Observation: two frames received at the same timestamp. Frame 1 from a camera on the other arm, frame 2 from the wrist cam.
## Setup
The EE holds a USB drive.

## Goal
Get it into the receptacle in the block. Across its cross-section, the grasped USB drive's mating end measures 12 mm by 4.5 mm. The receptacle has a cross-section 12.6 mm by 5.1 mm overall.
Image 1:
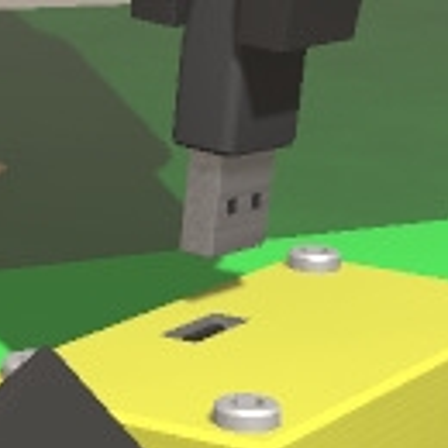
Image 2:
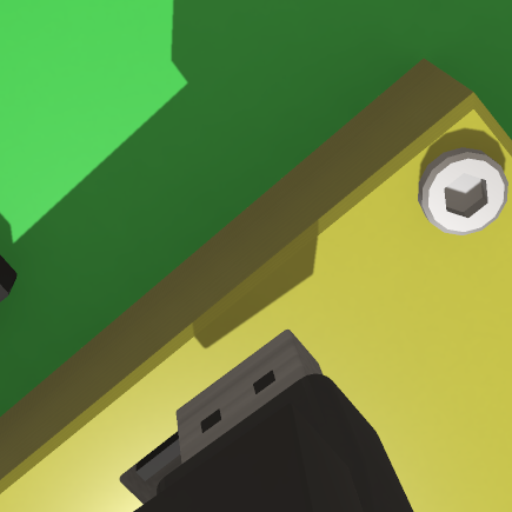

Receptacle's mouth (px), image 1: [205, 327]
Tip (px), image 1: [222, 248]
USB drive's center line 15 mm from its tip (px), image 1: [237, 117]
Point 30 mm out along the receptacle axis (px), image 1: [214, 52]
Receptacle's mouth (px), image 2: [183, 458]
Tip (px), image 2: [246, 387]
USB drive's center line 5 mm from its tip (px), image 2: [253, 416]
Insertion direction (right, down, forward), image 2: [0.05, -0.40, 0.91]
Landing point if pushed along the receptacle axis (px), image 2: [242, 356]
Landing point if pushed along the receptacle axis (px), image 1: [220, 302]
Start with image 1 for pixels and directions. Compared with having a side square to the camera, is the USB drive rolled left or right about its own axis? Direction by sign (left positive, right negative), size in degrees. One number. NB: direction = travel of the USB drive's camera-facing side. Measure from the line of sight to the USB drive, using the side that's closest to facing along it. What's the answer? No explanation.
31
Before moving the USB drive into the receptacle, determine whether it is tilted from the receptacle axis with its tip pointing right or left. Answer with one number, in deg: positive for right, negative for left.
-4
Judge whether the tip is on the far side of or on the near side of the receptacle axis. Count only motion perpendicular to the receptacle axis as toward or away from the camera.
Far side
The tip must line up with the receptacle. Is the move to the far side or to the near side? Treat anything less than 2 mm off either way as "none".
Near side
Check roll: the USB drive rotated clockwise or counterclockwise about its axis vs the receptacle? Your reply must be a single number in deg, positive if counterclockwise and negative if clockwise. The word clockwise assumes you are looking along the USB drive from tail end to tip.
-3
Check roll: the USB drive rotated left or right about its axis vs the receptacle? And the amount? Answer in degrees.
Left, 3°
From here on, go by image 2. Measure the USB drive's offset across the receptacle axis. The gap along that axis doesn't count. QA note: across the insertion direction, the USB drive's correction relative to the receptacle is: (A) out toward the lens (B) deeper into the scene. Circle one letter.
B
